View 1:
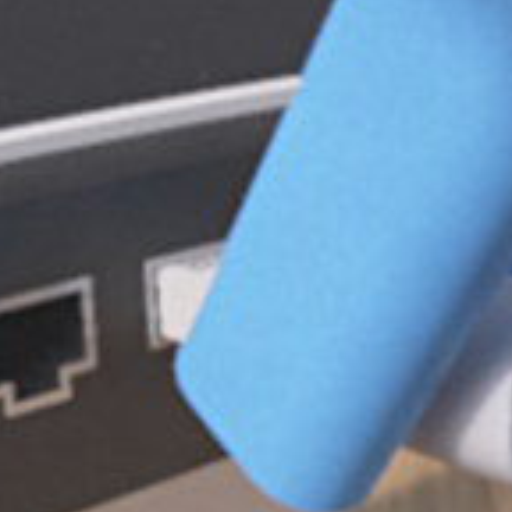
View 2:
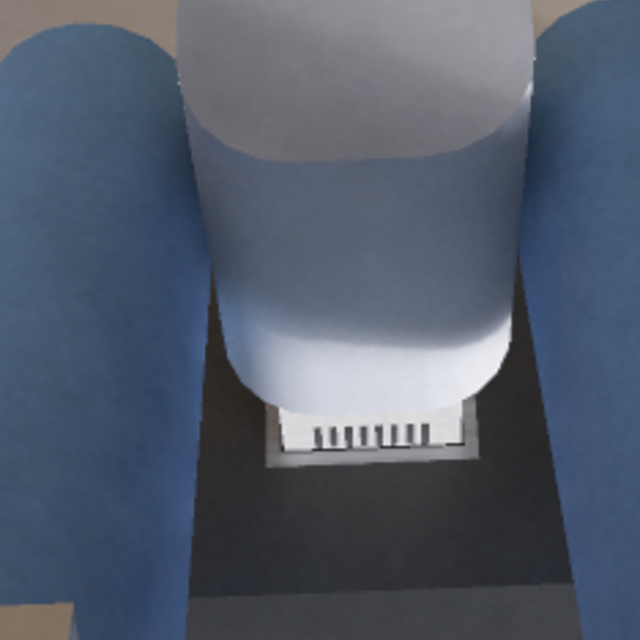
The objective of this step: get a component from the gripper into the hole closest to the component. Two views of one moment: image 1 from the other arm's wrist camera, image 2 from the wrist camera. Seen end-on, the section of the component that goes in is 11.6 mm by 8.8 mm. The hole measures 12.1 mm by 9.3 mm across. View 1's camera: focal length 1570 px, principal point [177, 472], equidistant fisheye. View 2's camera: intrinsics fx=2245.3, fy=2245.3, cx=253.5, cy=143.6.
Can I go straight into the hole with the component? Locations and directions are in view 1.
Yes. It's lined up and straight, so slide it straight in.
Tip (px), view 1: [203, 288]
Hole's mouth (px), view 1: [202, 290]
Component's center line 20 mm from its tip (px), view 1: [344, 329]
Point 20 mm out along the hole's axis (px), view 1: [343, 330]
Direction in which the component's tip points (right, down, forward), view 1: [-0.63, -0.27, 0.73]
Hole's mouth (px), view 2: [370, 399]
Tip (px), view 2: [370, 401]
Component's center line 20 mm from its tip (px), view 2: [364, 269]
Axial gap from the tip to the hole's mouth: 0.2 mm
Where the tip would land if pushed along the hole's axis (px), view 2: [370, 402]
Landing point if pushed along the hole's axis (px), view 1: [202, 288]

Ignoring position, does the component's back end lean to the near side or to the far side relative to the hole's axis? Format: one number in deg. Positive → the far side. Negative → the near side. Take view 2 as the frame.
0

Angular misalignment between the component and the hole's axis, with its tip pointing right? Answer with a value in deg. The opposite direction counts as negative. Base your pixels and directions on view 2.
0
